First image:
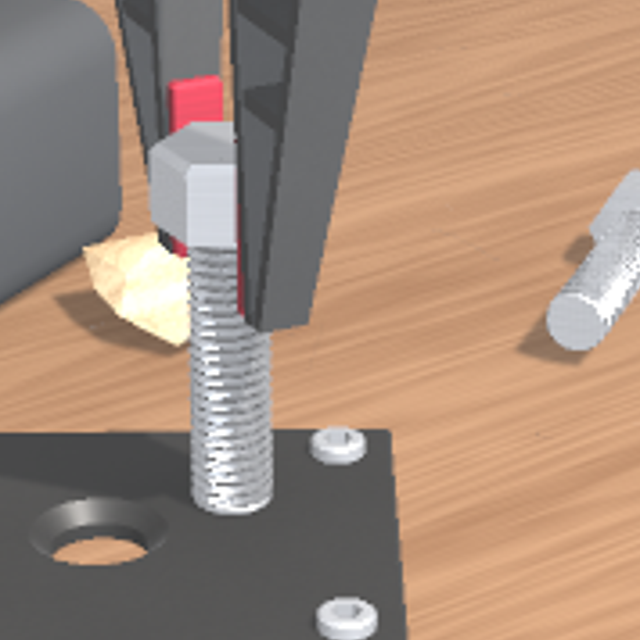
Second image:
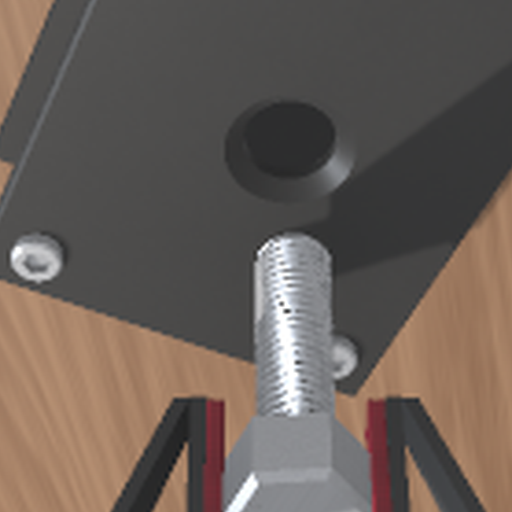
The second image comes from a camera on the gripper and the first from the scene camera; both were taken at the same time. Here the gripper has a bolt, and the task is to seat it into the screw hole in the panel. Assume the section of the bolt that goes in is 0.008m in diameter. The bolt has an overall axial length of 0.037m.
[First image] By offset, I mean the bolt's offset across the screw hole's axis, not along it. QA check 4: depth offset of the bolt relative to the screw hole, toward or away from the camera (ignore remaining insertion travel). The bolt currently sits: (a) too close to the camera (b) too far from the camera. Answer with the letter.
b
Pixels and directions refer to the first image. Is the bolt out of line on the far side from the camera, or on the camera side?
On the far side from the camera, 6 mm.
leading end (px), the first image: (232, 497)
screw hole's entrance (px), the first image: (98, 530)
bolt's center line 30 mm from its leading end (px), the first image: (227, 214)
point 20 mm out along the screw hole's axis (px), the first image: (91, 342)
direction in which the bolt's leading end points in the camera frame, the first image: [0.00, 0.90, 0.43]
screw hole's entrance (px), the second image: (290, 150)
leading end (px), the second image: (293, 260)
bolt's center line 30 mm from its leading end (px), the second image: (296, 465)
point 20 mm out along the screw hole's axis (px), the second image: (292, 280)
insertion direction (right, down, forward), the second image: [0.00, -0.73, 0.68]
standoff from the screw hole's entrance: 0 mm
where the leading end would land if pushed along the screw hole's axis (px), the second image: (293, 259)
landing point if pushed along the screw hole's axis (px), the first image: (232, 498)
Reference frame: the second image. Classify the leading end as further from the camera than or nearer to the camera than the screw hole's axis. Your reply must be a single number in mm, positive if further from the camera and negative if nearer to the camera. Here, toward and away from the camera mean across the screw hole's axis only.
14
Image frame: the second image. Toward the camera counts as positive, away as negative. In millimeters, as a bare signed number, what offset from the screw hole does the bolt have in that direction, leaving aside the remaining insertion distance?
-14
